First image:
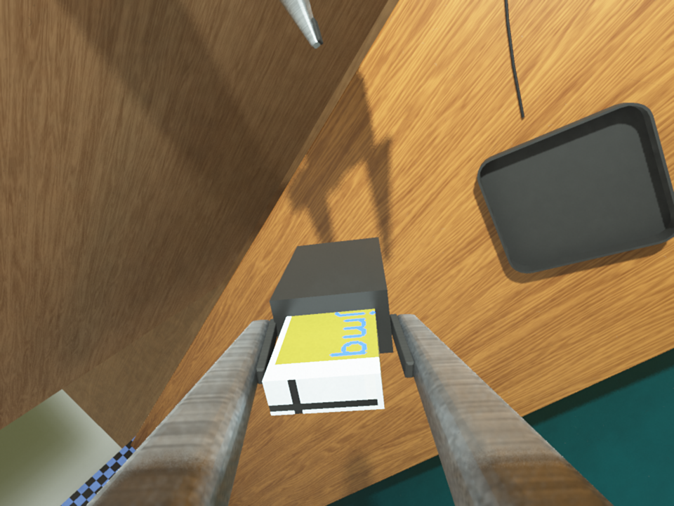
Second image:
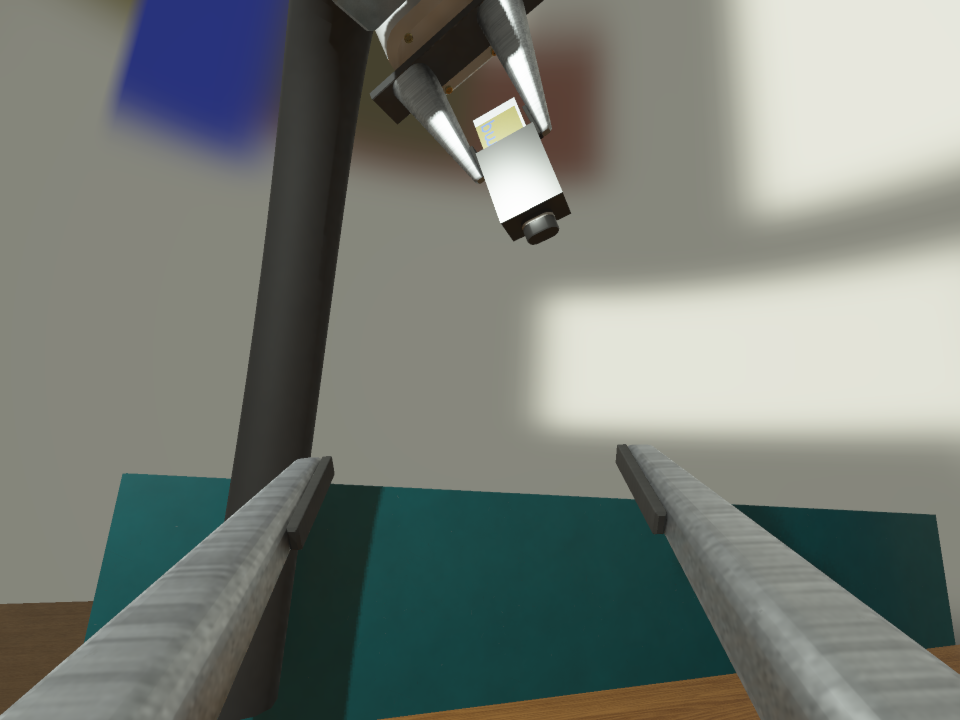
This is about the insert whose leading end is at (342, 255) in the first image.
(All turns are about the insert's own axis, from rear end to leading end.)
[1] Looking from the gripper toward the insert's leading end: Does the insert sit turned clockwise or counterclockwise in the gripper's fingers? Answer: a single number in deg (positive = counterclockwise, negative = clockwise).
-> 6.3

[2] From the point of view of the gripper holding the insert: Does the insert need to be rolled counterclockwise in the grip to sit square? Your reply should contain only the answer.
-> no
